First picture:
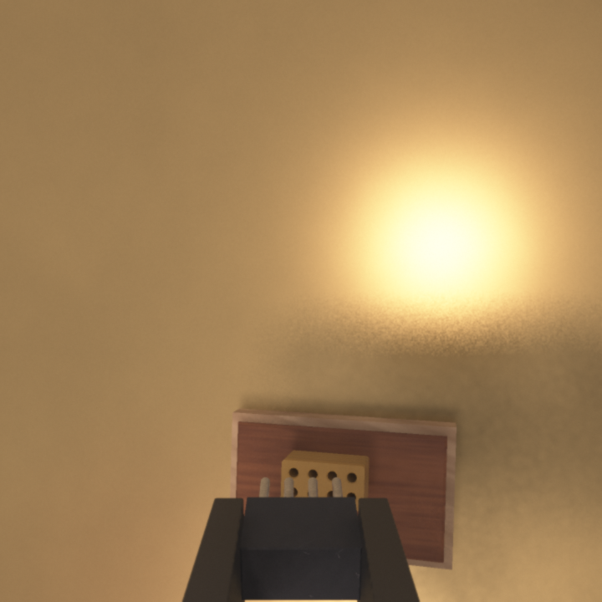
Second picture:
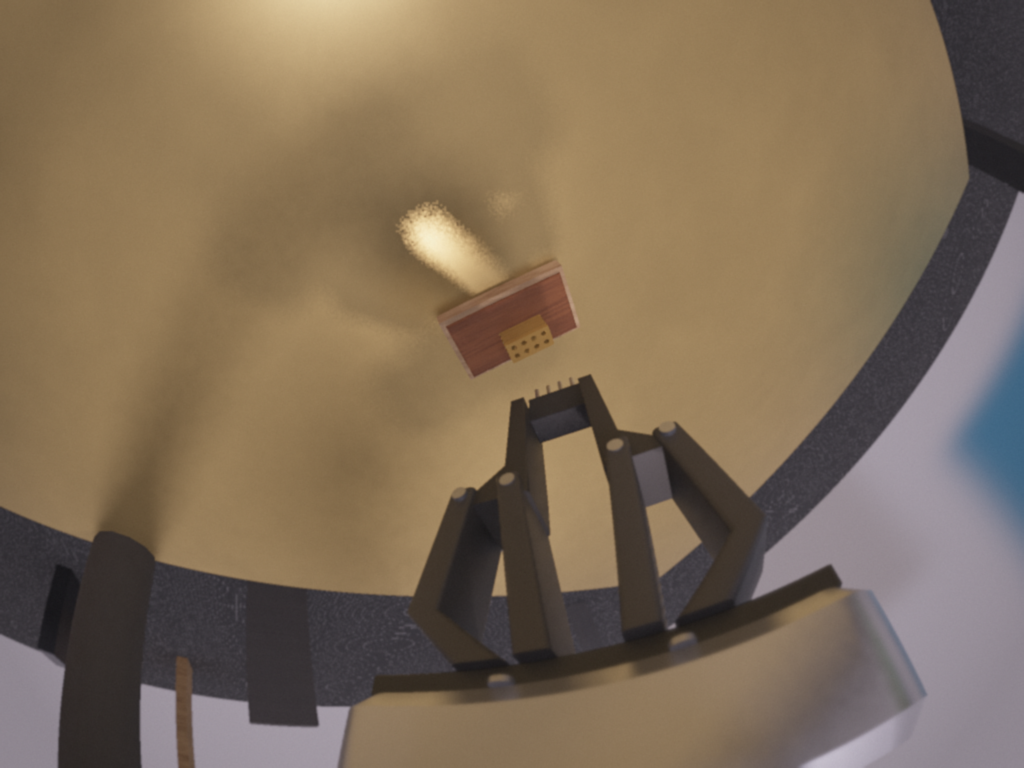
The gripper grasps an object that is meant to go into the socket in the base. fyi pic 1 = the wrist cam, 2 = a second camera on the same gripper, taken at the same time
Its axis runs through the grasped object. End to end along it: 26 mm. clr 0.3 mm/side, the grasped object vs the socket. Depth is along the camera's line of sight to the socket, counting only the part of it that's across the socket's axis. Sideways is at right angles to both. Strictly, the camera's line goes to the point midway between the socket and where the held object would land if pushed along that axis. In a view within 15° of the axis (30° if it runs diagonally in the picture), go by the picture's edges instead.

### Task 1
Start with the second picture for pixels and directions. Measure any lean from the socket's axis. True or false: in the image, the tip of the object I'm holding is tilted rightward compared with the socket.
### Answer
True

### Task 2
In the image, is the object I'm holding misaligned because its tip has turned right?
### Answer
Yes

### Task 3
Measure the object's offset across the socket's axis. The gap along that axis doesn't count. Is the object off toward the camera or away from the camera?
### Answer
away from the camera

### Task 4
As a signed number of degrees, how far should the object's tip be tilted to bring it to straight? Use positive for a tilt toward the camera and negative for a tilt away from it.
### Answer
+18°

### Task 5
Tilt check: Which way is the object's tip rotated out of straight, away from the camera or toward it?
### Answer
The tip is rotated 18° away from the camera.
